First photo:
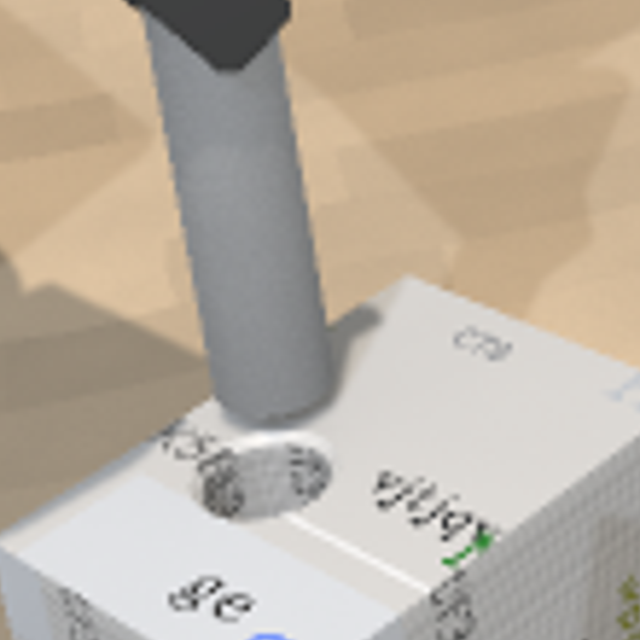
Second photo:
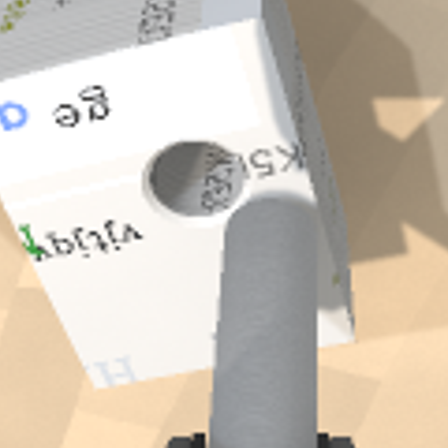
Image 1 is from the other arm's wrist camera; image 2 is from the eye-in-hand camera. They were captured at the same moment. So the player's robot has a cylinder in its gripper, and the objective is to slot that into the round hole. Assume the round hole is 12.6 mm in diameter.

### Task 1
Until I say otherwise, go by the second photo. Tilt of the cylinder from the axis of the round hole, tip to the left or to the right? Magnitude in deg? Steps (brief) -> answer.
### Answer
Tip at (270, 234)
30 mm back along its center line: (264, 395)
If it were straight, that would be at (271, 395)
The difference has a component of 7.2 px to the left
At about 8.56 px/mm, that's 7.2 / 8.56 = 0.8 mm
Its tail end leans asin(0.8 / 30) = 2° that way, so its tip points to the right
Final answer: right, 2°
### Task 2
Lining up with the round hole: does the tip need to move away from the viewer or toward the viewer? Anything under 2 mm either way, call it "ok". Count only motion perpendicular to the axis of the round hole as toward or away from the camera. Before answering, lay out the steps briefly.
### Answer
The second photo: tip at (270, 234), round hole at (196, 184)
The first photo: tip at (274, 380), round hole at (265, 473)
Let g be the gap along the axis, d the offset away from the second photo's camera, and s the offset to the right in the second photo
s ≈ 10.0 mm
In the second photo it looks 6.1 mm out along the axis: 0.59 g + 0.8 d - 0.04 s = 6.1
In the first photo it looks 8.7 mm out along the axis: 0.83 g + 0.17 d + 0.53 s = 8.7
Solving: g = 2.9 mm, d = 6.0 mm
Final answer: toward
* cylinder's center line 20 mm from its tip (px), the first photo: (243, 208)
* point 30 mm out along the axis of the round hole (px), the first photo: (211, 201)
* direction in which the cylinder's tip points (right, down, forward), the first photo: [0.12, 0.92, 0.37]
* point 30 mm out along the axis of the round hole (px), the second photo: (186, 338)
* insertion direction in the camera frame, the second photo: [0.00, -0.77, 0.64]
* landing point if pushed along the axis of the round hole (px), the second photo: (270, 222)
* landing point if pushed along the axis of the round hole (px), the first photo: (278, 404)
